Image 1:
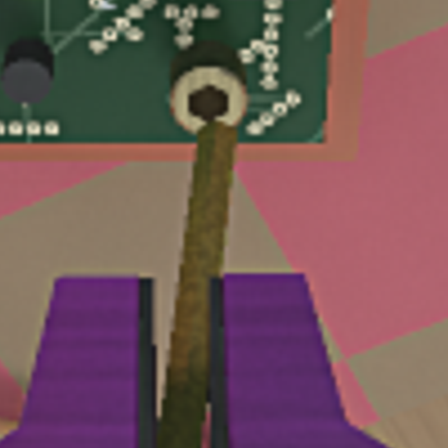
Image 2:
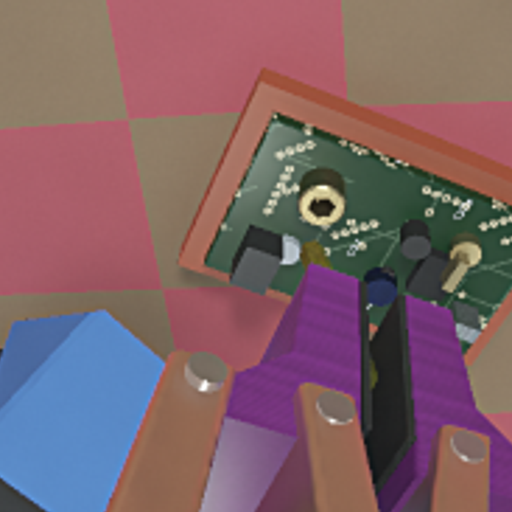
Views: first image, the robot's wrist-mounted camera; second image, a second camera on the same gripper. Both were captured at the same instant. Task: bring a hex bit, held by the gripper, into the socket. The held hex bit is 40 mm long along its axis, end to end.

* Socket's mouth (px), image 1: [208, 103]
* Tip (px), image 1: [217, 132]
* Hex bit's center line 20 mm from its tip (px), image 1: [198, 290]
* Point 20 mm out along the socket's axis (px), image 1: [214, 210]
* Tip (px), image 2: [311, 250]
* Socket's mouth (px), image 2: [321, 207]
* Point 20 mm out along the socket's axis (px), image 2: [319, 280]
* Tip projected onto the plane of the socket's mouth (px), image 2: [312, 216]
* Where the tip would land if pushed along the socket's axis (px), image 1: [215, 83]

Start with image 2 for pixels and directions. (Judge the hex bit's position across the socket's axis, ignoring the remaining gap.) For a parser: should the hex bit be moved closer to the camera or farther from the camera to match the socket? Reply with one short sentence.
It should be moved closer to the camera.

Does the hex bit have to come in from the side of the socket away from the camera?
Yes

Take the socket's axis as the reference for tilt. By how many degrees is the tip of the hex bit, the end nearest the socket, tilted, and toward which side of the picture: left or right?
11° to the left

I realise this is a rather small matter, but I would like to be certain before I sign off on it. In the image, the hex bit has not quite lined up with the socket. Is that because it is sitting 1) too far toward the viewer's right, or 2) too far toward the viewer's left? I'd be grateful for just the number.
2

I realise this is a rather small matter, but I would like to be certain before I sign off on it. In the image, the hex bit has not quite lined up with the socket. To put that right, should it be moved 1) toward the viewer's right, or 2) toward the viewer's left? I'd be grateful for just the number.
1

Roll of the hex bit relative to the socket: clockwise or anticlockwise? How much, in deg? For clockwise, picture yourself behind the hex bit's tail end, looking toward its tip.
Unclear from this view: somewhere between 16° clockwise and 13° anticlockwise. I'd look again from closer, or from another side.

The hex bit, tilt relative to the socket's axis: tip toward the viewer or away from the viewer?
Away

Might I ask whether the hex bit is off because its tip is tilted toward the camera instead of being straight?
No

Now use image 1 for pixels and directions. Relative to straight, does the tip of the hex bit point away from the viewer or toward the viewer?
toward
